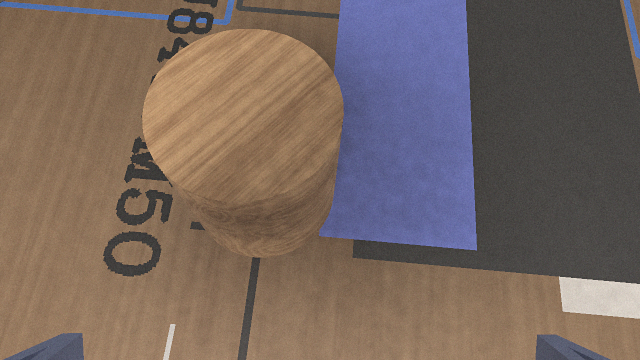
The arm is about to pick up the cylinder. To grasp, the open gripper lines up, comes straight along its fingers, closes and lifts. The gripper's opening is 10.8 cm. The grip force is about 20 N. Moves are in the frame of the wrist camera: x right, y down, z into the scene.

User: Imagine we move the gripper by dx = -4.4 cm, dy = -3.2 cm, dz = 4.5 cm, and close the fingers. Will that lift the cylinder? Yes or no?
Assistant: No

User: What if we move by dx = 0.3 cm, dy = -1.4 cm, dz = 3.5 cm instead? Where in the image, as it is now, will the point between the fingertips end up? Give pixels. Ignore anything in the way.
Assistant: (322, 265)

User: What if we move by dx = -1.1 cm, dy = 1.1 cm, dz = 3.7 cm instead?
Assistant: (280, 341)

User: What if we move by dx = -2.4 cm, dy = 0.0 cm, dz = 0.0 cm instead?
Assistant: (209, 351)

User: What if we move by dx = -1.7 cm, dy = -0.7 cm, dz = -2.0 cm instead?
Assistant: (220, 355)
